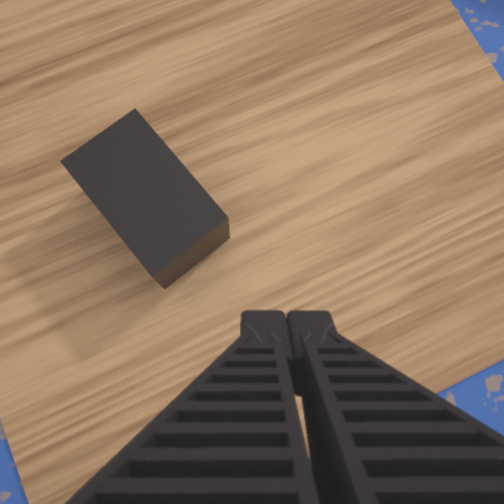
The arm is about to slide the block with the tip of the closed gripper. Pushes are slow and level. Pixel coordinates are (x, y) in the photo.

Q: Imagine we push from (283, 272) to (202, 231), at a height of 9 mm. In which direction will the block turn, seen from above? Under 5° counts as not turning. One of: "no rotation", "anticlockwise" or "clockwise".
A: no rotation
